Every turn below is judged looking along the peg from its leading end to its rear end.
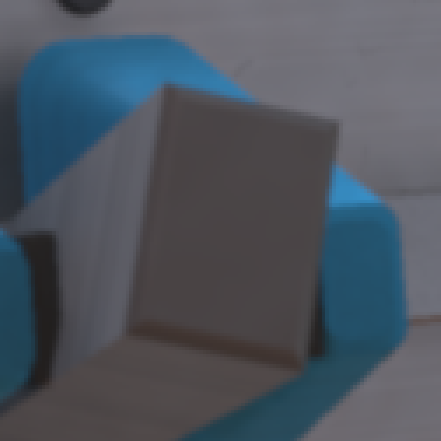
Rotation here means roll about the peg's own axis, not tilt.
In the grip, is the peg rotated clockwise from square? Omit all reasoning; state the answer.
yes
